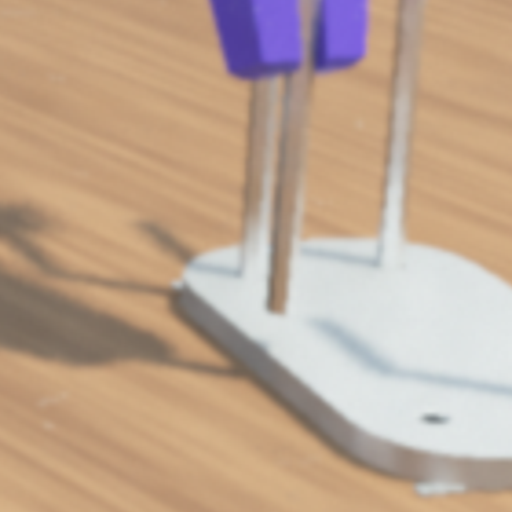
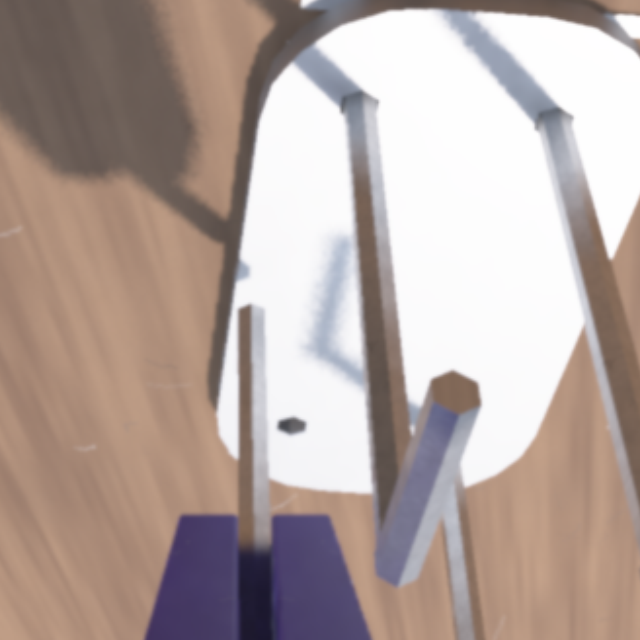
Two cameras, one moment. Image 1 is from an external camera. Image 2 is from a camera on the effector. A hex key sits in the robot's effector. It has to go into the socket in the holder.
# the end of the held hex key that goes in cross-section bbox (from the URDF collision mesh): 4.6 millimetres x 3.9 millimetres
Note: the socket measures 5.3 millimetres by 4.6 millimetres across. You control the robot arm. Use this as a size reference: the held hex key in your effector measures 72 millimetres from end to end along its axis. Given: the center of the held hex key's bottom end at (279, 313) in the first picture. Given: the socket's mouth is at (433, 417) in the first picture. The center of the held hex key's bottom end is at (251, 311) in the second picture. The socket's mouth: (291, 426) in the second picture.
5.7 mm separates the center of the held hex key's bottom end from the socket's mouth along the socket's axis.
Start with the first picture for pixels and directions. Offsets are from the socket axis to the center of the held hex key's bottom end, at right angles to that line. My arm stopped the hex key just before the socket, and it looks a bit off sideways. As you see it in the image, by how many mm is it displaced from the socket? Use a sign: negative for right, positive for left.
+24 mm
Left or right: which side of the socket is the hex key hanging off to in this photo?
left
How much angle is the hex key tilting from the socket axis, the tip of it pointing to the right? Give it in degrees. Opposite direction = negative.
-0.7
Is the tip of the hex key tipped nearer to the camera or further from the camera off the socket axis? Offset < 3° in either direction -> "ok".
ok
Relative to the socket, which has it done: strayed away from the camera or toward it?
away
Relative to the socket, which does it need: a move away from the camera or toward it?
toward
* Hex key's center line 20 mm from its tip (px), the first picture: (289, 189)
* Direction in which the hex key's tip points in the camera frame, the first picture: [-0.04, 0.93, 0.37]
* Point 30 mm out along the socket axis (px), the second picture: (295, 594)
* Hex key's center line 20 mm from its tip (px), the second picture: (252, 427)
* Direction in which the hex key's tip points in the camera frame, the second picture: [0.00, -0.68, 0.73]
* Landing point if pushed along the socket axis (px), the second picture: (251, 282)
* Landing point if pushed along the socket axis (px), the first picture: (277, 347)
